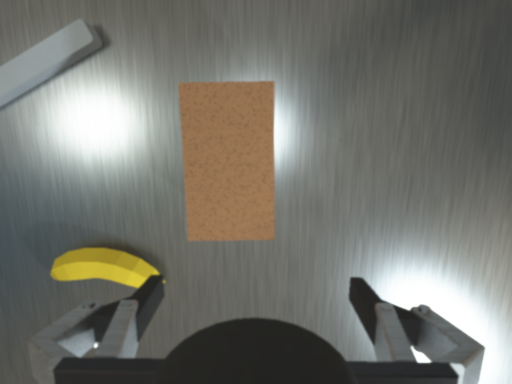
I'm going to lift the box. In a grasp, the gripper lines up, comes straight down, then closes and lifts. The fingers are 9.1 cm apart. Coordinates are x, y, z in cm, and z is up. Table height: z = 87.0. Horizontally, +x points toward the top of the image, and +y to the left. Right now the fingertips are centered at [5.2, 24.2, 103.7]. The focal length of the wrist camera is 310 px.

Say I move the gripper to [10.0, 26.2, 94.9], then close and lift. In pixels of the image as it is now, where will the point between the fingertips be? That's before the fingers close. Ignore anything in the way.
[229, 165]

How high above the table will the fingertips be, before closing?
7.9 cm

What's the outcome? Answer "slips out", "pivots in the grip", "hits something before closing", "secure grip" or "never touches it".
secure grip

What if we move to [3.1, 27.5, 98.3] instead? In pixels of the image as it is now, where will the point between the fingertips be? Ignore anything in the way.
[207, 273]

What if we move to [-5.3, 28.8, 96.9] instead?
[197, 364]

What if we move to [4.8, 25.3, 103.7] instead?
[234, 293]

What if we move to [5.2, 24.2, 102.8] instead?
[256, 278]

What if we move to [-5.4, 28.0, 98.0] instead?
[205, 377]

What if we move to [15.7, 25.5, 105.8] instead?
[217, 46]

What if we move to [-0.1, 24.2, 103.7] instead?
[256, 378]

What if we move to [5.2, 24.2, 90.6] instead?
[257, 213]
